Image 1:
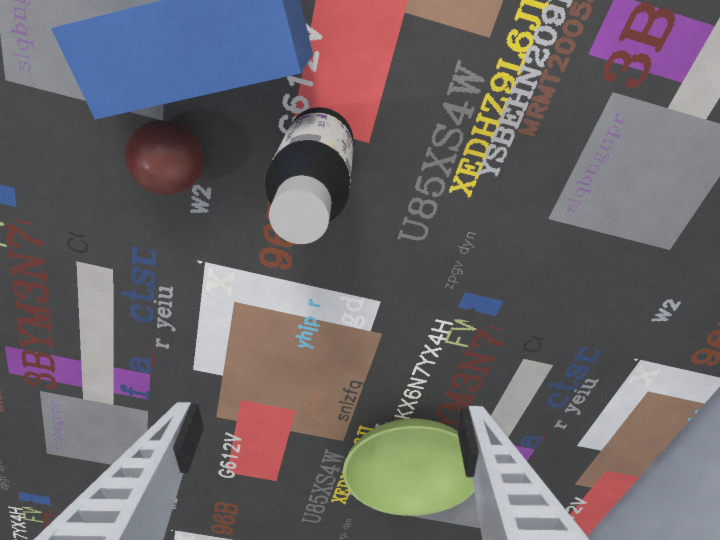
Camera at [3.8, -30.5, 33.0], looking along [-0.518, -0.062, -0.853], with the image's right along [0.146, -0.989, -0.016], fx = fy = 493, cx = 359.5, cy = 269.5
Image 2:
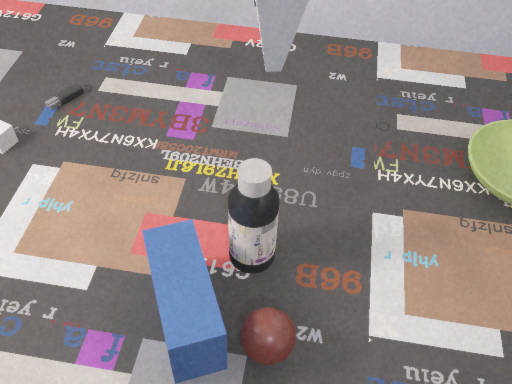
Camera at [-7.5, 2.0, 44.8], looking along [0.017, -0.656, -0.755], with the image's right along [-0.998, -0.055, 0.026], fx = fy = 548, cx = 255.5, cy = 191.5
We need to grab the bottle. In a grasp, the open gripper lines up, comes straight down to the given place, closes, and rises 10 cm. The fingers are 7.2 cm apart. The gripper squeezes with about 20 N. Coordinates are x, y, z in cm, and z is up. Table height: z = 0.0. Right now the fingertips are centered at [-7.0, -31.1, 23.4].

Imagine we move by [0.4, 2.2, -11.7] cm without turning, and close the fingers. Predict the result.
It's held firmly, and lifts cleanly.

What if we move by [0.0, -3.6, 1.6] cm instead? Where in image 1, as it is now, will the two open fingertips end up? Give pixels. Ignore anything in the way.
[325, 478] and [606, 482]

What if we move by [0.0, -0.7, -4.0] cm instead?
[253, 329] and [459, 331]

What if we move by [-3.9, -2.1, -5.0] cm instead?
[290, 392] and [466, 394]

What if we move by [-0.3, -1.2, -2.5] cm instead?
[259, 367] and [478, 369]
